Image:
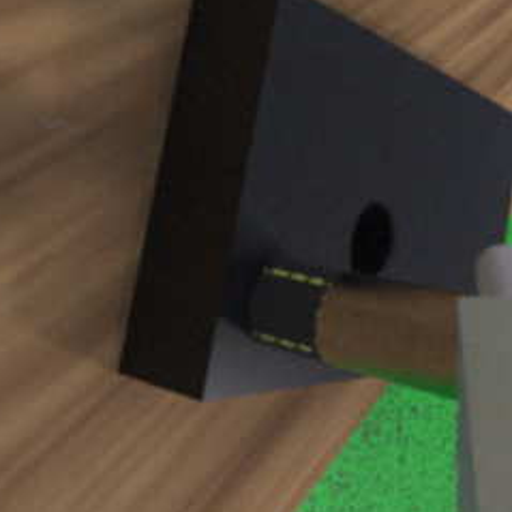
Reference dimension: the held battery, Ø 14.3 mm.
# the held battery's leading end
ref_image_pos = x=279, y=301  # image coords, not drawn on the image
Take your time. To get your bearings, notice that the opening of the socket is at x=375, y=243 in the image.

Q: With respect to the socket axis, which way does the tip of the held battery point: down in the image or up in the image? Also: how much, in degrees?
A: 0 degrees

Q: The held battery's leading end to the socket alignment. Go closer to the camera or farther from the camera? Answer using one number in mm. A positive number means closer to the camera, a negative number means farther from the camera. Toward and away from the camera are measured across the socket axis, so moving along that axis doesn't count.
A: -24.7

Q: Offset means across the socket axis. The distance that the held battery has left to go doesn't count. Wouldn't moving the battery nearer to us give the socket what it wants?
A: No

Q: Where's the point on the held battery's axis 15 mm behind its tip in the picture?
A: x=357, y=320

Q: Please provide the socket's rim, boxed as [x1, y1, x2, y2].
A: [352, 204, 395, 282]

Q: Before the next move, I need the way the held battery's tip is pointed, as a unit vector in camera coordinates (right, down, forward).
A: [-0.86, -0.11, 0.49]

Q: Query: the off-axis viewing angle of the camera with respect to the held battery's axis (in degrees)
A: 52

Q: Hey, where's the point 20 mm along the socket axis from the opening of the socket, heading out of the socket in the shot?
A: x=470, y=260

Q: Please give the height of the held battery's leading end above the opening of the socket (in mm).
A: 0.2

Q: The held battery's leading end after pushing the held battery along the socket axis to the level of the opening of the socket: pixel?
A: x=278, y=301

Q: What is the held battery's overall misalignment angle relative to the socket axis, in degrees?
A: 1
